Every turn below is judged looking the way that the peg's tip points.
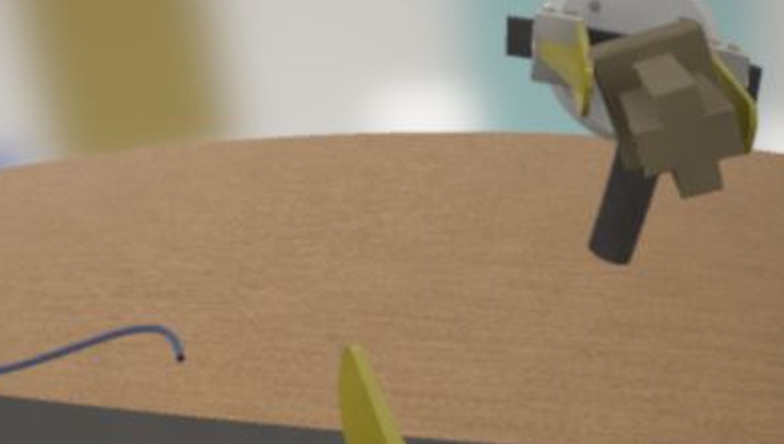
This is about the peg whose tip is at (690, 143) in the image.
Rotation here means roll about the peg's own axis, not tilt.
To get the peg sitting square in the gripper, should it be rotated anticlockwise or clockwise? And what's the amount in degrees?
anticlockwise, 27°
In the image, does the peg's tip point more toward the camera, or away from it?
toward
